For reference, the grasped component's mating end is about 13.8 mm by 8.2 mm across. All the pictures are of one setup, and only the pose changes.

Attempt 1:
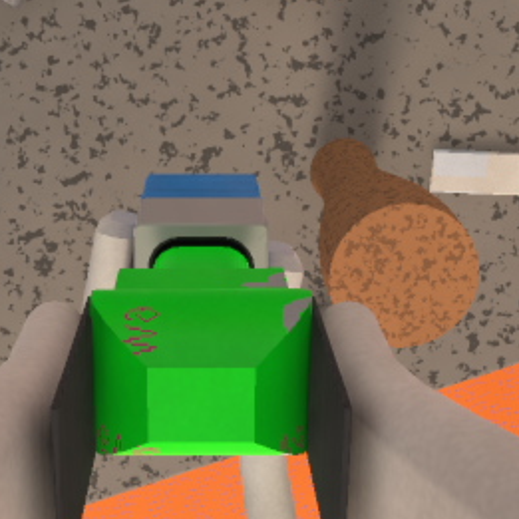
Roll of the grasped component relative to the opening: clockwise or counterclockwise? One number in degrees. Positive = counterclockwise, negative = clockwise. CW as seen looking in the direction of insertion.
0
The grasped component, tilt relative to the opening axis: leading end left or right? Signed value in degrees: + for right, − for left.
0
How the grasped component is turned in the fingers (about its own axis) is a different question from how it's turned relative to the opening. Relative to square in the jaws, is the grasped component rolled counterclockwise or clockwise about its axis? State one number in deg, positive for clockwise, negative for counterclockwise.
0
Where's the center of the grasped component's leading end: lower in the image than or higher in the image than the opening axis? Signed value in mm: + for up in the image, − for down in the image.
0
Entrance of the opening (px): (201, 269)
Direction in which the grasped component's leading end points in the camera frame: [0.01, -0.35, 0.94]

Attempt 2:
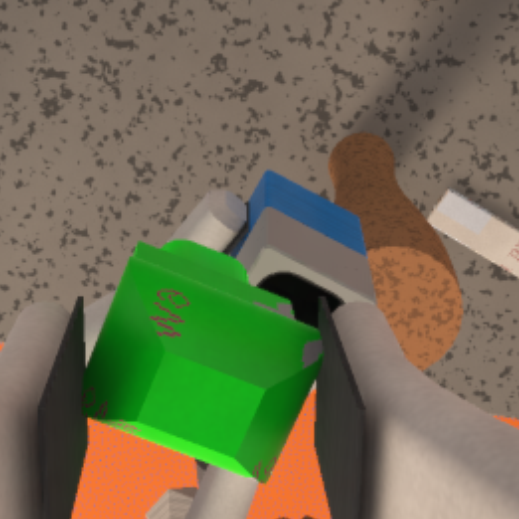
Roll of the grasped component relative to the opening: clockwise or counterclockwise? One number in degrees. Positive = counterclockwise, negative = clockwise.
5
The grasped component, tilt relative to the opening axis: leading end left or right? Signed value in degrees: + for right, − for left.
-3
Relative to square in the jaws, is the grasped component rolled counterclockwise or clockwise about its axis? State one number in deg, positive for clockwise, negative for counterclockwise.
22
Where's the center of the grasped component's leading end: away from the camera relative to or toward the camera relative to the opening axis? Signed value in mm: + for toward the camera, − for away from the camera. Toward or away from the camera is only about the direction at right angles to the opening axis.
7
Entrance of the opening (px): (300, 310)
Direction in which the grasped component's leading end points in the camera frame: [0.01, -0.35, 0.94]

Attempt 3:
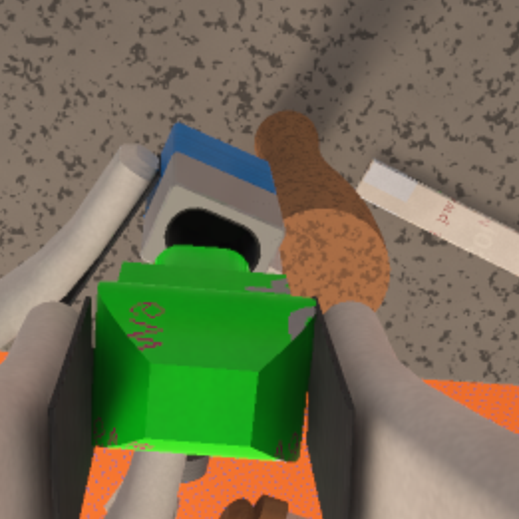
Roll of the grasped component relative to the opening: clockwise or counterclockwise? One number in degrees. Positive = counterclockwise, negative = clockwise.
19
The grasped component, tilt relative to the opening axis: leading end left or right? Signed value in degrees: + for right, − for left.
0
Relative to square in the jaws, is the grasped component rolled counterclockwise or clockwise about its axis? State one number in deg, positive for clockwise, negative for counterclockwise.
5
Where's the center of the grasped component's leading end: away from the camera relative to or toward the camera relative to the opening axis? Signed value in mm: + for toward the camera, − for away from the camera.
1
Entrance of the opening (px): (212, 245)
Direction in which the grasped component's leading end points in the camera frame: [0.01, -0.35, 0.94]

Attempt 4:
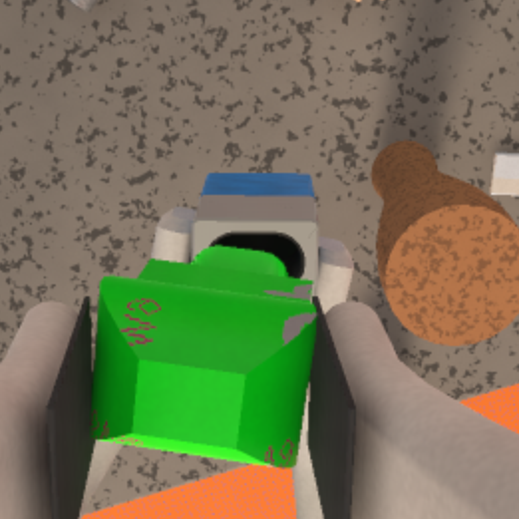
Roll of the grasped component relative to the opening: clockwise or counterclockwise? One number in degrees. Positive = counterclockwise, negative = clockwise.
-6
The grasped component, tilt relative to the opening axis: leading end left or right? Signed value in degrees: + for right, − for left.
4
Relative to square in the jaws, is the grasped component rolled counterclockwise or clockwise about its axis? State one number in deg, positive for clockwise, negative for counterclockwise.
6
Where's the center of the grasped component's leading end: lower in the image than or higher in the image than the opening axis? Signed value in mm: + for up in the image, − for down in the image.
2
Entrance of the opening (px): (254, 262)
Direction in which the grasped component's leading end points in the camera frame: [0.14, -0.34, 0.93]

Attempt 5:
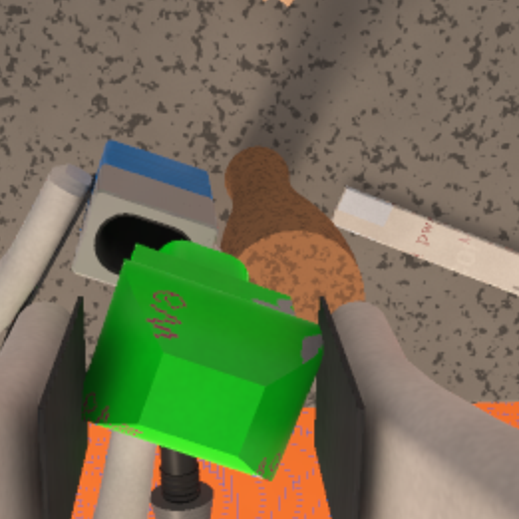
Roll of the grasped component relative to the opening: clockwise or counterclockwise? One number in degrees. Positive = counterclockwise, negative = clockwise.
-1
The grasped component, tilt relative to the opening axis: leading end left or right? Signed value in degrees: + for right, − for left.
2
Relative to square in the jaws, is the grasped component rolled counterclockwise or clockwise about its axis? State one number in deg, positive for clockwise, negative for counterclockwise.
19
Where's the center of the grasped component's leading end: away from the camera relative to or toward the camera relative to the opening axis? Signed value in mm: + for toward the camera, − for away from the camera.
-1
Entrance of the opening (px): (145, 250)
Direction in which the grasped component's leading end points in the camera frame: [0.01, -0.35, 0.94]

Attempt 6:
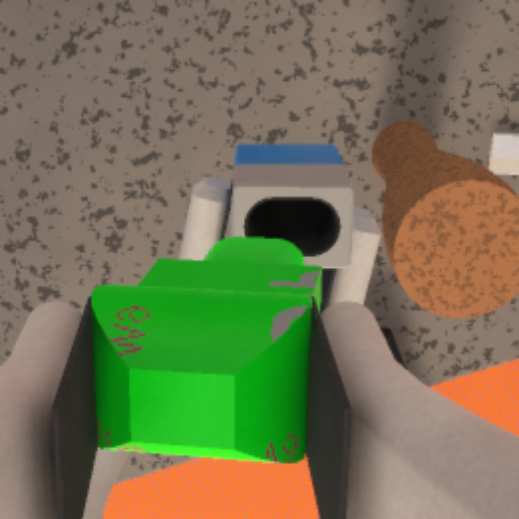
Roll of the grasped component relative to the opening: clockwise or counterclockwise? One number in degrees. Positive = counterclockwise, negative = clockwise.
0
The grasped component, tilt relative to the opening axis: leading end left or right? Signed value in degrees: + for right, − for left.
8
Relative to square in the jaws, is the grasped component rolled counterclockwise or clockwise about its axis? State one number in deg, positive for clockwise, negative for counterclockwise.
0
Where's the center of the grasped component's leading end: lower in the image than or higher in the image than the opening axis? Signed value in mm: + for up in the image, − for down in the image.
0
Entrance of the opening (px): (292, 227)
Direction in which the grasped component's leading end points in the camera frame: [0.20, -0.38, 0.90]
